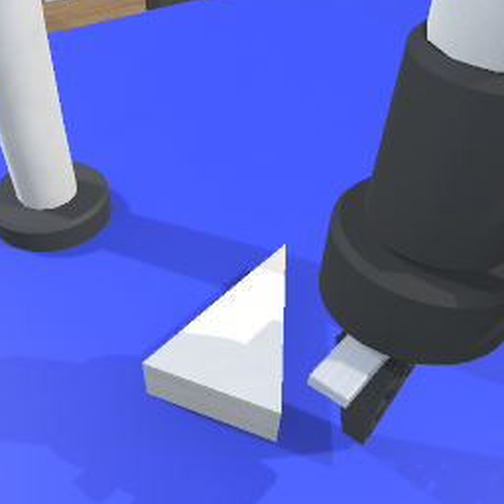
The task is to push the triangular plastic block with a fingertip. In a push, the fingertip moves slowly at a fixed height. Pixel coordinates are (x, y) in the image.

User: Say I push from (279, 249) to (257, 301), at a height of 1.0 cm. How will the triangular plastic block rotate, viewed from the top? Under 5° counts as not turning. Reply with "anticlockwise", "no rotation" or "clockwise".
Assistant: clockwise
